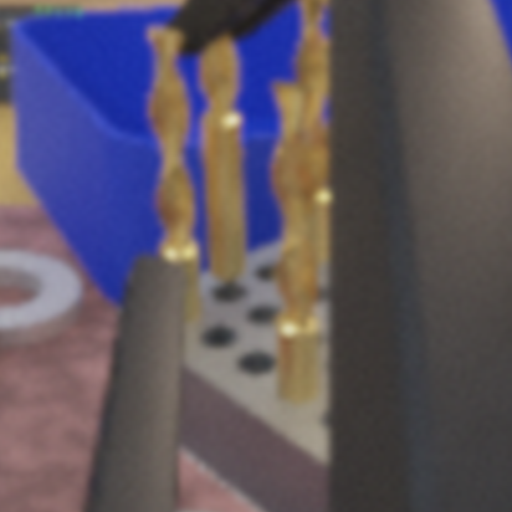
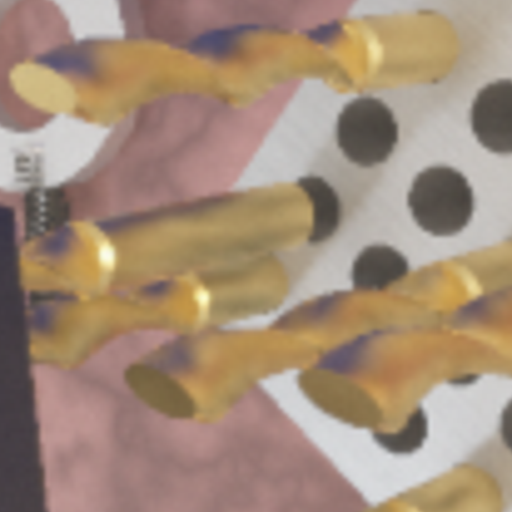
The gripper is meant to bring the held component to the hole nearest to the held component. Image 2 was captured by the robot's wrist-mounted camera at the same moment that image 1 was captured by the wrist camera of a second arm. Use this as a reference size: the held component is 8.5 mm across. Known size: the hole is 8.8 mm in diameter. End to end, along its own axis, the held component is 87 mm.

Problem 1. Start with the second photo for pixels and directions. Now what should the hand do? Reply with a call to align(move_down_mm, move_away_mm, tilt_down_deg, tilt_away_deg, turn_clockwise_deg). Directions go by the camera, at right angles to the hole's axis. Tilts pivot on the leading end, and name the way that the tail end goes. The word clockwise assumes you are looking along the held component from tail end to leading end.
align(0.0, 0.0, 0, 0, 0)
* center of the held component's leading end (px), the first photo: (228, 274)
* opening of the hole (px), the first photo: (229, 292)
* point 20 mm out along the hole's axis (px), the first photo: (225, 215)
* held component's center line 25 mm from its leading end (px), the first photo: (223, 174)
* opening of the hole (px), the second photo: (311, 209)
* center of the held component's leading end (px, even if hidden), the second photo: (289, 214)
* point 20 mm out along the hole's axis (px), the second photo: (215, 230)
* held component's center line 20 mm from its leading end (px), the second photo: (189, 236)
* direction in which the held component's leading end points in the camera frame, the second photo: [0.70, -0.17, 0.70]
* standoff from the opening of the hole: 0.5 cm
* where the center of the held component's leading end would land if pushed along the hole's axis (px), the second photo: (311, 209)
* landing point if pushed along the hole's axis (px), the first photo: (229, 292)
